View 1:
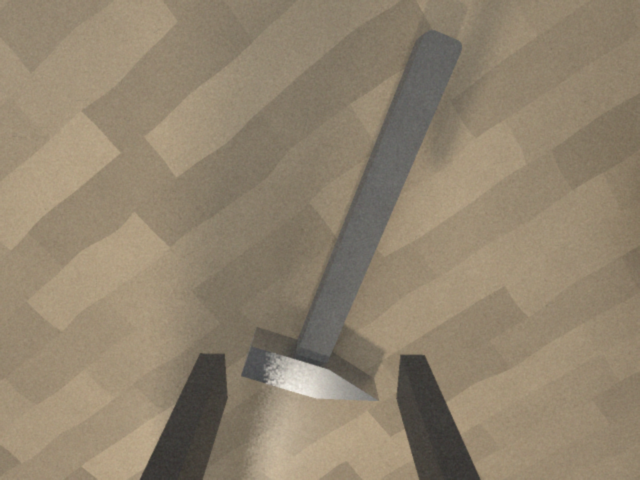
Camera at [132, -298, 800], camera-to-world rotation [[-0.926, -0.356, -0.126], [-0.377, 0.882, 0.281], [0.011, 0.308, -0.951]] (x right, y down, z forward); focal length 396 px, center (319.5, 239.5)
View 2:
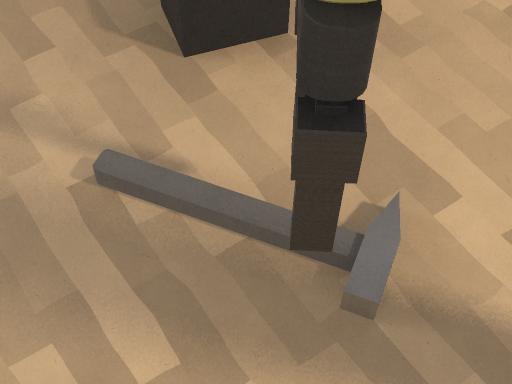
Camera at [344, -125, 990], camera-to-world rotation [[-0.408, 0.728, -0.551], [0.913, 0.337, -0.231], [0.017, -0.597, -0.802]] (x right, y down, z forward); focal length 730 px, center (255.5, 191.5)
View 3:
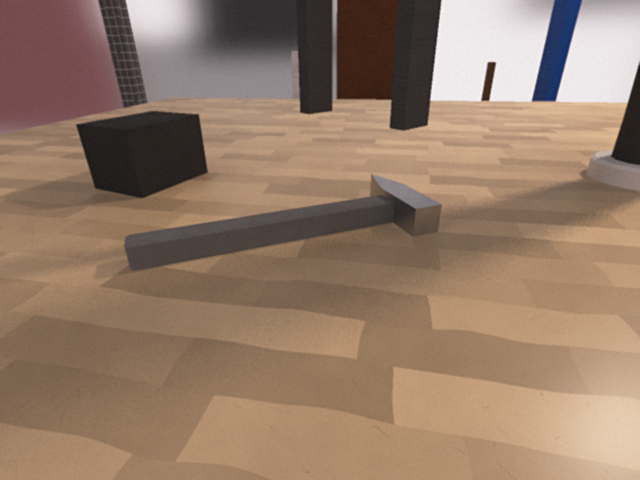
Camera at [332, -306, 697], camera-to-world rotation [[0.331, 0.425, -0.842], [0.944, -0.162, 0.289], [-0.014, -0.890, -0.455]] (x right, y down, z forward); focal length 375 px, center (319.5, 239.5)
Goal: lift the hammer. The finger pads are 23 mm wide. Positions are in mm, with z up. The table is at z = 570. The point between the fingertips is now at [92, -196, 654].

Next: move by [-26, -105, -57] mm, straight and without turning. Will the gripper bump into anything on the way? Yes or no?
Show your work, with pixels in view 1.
Path of the gripper's tip: [312, 376] to [436, 159]
Height above the table: 84 mm to 27 mm
Nothing is in the way.
Answer: No

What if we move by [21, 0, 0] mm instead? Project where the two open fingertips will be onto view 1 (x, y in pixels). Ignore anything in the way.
[180, 360] and [354, 361]

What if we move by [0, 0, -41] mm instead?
[243, 326] and [382, 327]

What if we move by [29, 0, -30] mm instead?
[184, 319] and [334, 320]

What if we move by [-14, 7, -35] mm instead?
[262, 353] and [402, 354]

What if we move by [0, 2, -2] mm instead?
[227, 375] and [396, 376]

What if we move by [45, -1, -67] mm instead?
[178, 276] and [307, 277]

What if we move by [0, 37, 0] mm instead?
[202, 437] and [363, 438]
